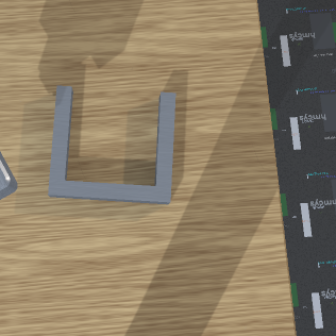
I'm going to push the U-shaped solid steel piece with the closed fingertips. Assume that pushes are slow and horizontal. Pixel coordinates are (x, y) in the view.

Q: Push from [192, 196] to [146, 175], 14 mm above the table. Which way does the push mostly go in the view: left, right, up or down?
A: left

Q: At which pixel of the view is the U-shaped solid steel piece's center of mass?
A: [112, 158]

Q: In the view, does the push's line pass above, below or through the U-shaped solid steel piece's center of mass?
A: Through it

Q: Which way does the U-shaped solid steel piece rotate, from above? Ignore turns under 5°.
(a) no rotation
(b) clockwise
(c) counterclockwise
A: a
